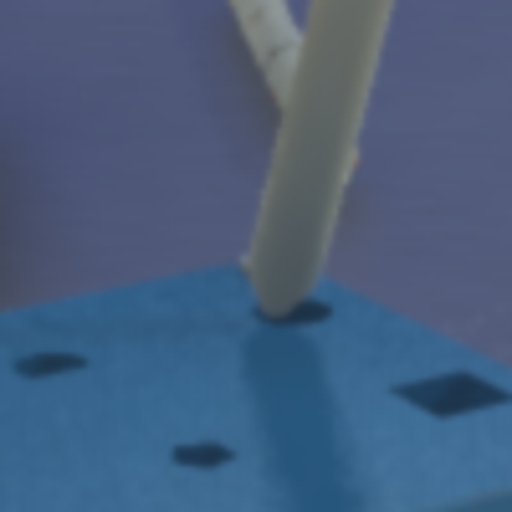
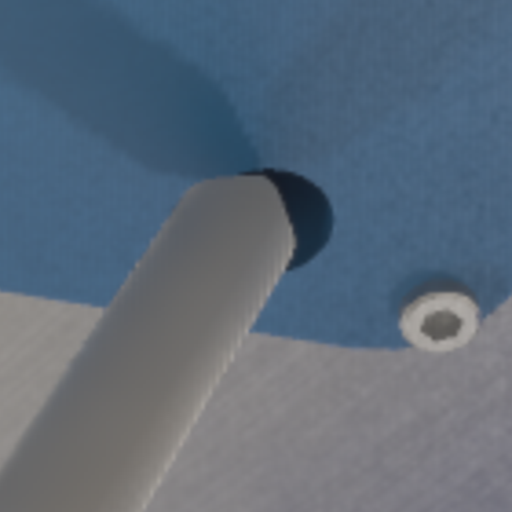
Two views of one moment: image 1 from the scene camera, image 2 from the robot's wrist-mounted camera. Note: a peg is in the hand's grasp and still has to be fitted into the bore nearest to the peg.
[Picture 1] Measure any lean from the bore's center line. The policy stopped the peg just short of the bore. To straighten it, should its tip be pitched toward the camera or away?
Its tip should be pitched toward the camera.

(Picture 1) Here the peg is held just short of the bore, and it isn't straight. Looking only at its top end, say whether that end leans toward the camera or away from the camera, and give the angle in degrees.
Toward the camera, 18°

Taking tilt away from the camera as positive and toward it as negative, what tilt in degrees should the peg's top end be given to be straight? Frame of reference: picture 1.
+18°

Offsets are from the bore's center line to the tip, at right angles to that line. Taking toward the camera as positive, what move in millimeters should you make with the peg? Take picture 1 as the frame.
-3 mm

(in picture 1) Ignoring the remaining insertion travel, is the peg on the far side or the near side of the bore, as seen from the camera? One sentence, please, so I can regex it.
It is on the near side.

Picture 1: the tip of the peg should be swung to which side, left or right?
right

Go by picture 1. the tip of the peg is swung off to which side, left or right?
left

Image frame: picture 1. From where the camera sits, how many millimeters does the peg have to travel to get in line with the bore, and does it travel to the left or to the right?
2 mm, to the right

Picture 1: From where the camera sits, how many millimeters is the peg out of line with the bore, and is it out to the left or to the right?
2 mm, to the left
